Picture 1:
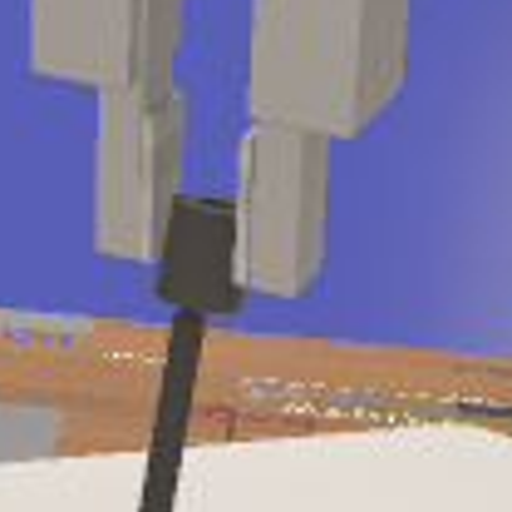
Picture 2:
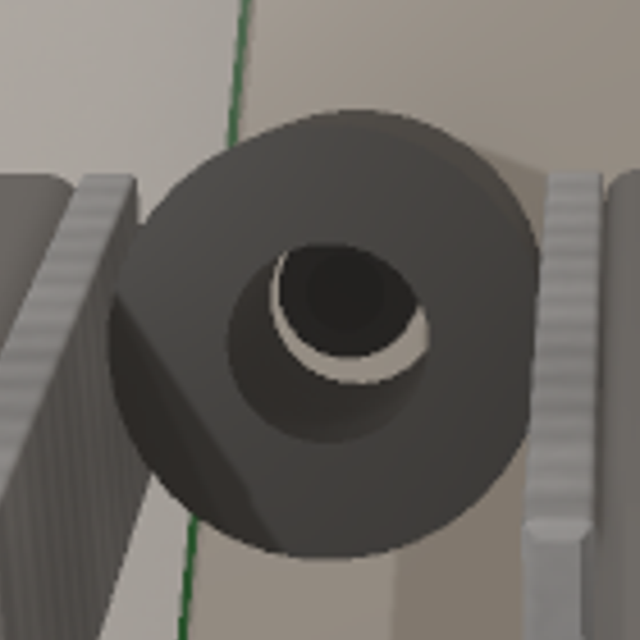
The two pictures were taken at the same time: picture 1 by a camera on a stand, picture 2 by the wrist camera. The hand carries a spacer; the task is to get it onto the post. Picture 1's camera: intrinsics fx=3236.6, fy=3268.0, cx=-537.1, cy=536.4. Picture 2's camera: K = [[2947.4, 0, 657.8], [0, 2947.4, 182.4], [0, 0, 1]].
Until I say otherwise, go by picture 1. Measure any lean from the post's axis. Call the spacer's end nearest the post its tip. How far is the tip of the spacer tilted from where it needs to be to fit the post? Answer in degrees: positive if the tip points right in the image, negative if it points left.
-2°
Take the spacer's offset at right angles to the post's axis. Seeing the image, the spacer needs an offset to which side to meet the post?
The left
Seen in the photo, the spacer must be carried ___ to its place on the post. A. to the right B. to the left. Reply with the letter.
B
